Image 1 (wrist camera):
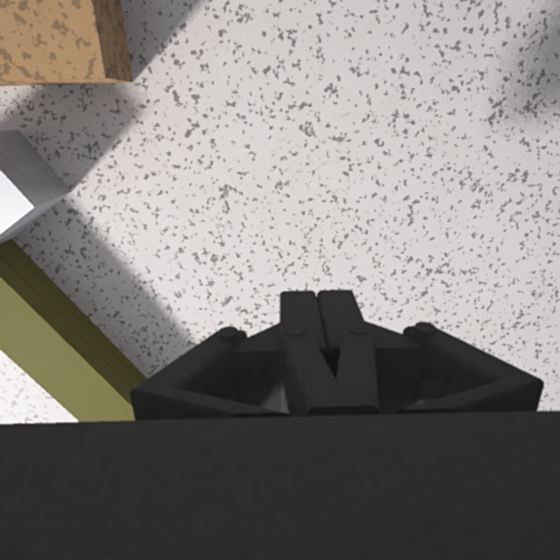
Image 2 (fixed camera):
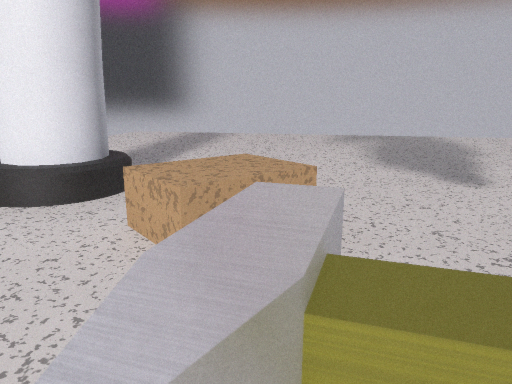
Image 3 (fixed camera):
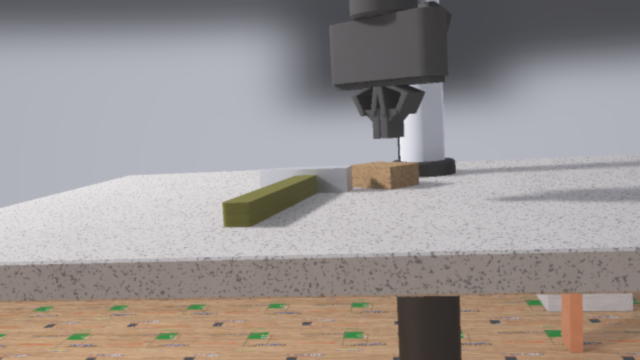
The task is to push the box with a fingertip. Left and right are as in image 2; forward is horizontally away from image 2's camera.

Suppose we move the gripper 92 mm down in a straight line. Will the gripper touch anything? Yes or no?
Yes
